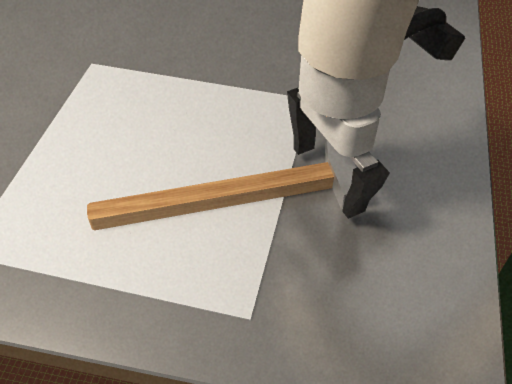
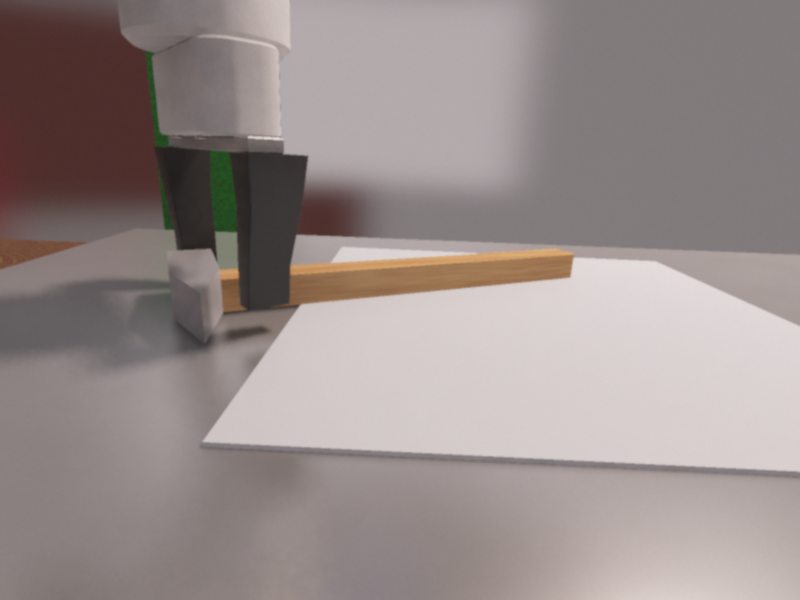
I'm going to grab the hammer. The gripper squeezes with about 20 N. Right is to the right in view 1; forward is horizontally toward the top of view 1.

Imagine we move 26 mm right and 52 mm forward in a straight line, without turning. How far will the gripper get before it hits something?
About 7 mm
